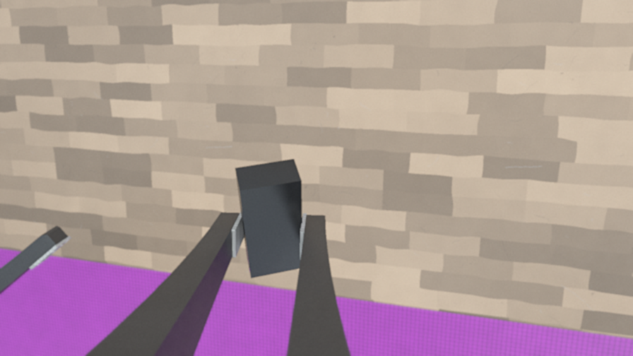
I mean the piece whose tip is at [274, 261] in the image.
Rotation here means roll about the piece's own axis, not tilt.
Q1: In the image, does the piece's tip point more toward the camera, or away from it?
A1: Away
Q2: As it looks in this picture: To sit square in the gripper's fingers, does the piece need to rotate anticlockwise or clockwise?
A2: Clockwise
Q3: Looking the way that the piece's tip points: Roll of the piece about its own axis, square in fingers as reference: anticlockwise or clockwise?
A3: Anticlockwise
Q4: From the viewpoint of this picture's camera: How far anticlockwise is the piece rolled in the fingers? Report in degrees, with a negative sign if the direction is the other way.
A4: 16
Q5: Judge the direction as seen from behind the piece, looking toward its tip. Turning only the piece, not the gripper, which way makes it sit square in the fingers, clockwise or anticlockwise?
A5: Clockwise
